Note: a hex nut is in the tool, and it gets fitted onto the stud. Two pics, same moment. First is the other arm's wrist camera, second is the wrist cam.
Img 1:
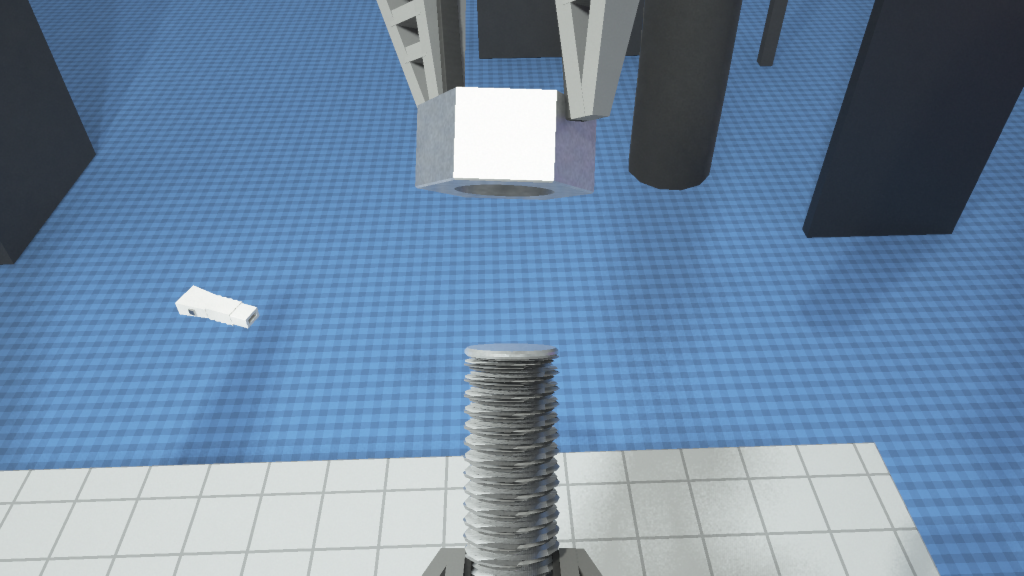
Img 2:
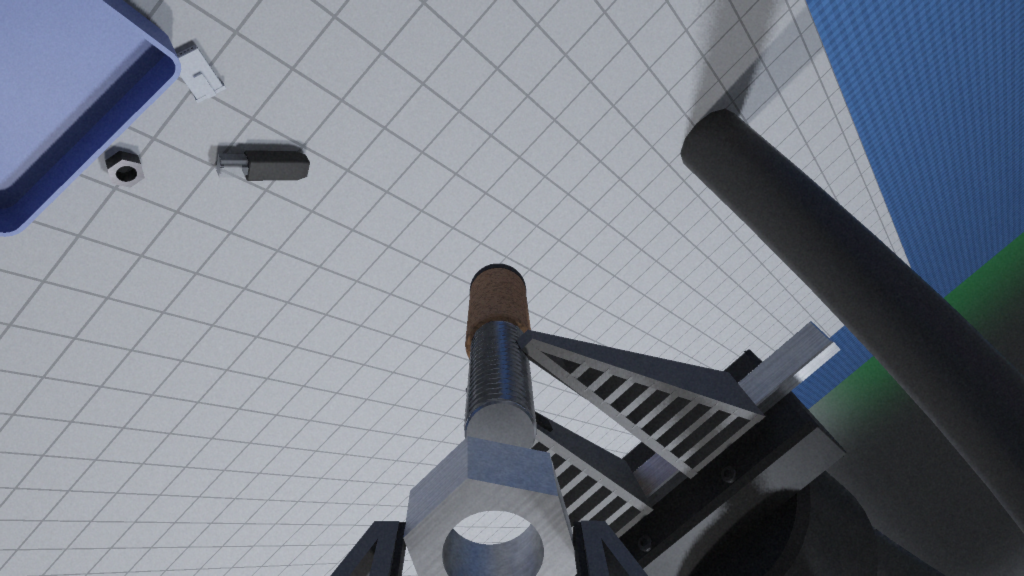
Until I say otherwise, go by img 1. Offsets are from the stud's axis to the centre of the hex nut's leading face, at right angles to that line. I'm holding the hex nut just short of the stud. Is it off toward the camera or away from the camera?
It's off away from the camera.
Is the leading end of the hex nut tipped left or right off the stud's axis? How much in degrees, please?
Left, 2 deg
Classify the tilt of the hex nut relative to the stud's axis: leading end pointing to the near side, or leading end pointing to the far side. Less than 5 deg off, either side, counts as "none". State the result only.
none
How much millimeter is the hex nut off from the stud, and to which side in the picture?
1.2 mm to the left
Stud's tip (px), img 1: [511, 347]
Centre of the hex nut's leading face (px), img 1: [504, 190]
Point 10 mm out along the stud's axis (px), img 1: [511, 285]
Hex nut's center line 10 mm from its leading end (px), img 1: [506, 130]
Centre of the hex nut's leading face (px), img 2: [491, 505]
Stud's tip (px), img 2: [500, 434]
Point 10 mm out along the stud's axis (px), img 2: [500, 459]
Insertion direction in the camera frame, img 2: [-0.02, -0.31, 0.95]
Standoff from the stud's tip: 25.7 mm
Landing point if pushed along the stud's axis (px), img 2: [491, 433]
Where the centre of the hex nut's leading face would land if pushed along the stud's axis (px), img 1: [504, 346]
